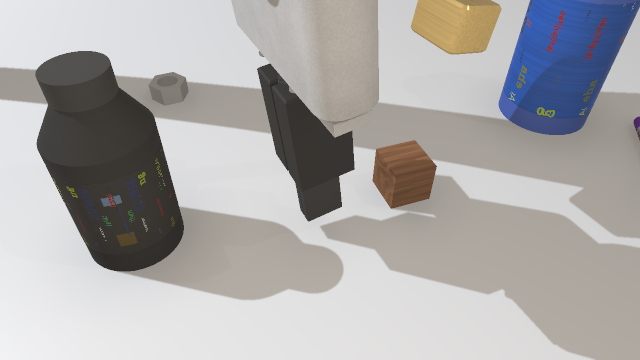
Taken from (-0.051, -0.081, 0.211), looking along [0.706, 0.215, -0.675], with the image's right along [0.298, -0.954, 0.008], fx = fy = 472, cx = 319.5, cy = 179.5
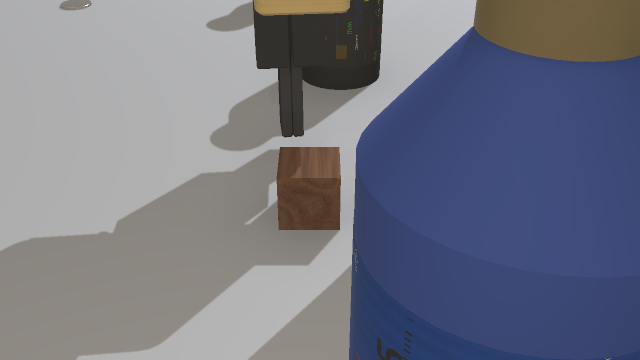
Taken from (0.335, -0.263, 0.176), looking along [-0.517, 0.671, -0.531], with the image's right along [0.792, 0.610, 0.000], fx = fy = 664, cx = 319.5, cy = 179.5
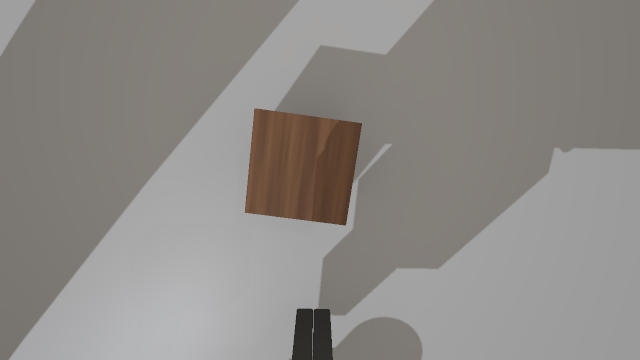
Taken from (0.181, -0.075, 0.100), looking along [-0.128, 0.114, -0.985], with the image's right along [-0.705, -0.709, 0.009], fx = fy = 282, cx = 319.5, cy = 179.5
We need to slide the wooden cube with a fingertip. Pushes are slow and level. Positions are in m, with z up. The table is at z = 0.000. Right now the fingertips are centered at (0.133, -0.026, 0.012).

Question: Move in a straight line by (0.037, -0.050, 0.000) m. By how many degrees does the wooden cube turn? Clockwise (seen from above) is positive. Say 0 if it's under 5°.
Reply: -58

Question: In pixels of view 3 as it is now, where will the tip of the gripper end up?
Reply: (342, 156)

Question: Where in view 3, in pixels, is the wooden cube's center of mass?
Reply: (304, 163)

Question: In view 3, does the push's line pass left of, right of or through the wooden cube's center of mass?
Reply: Right of it

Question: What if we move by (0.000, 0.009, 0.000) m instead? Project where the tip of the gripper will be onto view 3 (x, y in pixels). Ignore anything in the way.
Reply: (294, 349)
